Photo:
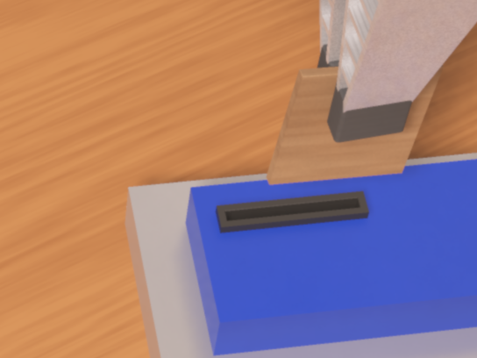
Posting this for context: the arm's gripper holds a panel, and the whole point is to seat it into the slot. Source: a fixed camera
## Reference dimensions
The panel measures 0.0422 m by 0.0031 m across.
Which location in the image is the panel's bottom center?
[334, 175]

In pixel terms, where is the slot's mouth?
[292, 208]

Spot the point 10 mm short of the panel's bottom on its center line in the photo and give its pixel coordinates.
[342, 152]

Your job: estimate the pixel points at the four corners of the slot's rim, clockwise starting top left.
[225, 210], [357, 197], [360, 206], [227, 220]

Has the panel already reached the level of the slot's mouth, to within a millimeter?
no

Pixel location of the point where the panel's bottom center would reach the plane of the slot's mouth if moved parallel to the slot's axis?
[318, 235]

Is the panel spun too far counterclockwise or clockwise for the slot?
Counterclockwise

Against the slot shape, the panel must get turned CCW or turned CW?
CW

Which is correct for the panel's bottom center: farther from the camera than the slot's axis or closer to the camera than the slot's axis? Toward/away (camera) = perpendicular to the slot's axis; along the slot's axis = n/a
closer

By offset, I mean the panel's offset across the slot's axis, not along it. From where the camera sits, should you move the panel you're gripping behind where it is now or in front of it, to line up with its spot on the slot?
Behind

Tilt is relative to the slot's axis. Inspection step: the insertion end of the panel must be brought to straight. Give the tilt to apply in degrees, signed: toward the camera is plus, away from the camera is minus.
-8.8°

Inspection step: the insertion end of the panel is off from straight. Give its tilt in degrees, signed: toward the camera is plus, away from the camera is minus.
8.8°

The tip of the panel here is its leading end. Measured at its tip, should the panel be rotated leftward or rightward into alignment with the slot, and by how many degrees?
Rightward, 3.5°
